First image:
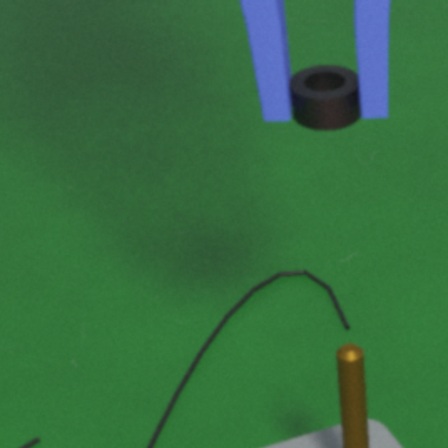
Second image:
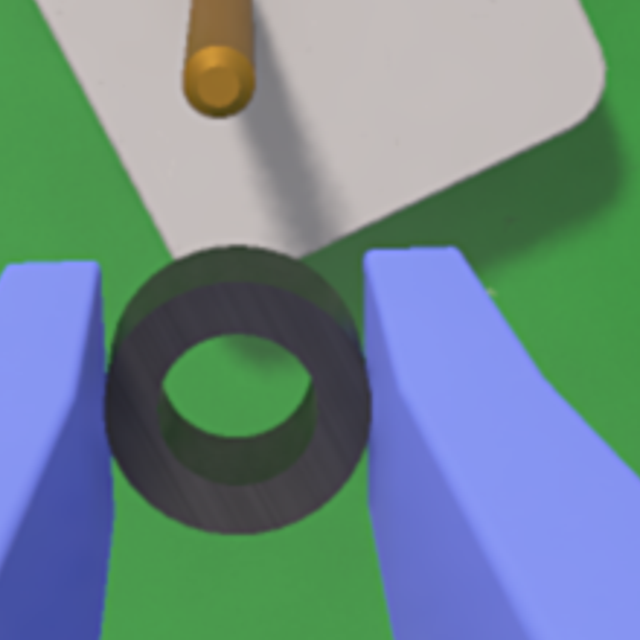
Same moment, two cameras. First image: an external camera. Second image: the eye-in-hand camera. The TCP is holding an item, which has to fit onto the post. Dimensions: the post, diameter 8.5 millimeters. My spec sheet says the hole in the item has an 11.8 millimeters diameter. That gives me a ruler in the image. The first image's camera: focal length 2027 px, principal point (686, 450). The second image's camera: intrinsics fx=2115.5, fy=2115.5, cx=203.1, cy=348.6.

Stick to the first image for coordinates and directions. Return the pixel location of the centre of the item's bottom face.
(327, 114)
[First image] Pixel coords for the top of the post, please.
(349, 347)
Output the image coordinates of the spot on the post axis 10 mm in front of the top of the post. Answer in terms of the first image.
(347, 320)
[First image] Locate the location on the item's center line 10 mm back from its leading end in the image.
(324, 83)
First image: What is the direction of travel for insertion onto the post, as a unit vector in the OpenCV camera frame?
[-0.04, 0.79, 0.61]
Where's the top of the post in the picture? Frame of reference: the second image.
(218, 86)
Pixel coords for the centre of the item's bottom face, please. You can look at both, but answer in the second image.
(236, 366)
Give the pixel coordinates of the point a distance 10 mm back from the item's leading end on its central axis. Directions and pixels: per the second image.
(237, 409)
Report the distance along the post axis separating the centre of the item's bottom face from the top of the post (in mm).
77.8 mm
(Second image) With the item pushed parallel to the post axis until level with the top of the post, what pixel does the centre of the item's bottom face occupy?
(236, 129)
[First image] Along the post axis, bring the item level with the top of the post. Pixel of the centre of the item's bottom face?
(343, 338)
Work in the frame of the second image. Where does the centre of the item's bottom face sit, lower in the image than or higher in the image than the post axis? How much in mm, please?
Lower, 4.9 mm
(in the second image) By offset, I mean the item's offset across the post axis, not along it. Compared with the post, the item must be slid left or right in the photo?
Left
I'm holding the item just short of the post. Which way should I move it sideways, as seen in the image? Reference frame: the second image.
Left.
